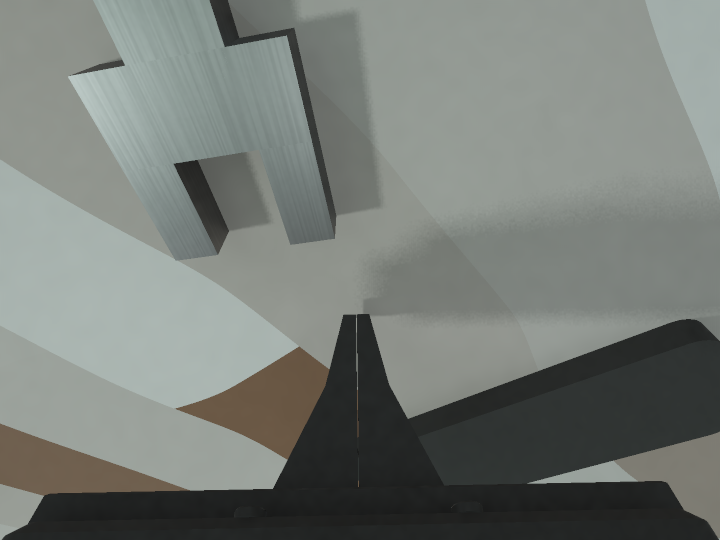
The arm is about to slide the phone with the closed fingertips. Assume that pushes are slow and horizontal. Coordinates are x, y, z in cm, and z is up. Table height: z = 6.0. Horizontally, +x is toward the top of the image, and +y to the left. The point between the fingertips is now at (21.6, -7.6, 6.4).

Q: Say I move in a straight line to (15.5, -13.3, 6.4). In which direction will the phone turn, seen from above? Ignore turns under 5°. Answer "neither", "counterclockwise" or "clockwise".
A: neither

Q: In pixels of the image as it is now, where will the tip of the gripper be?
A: (503, 428)
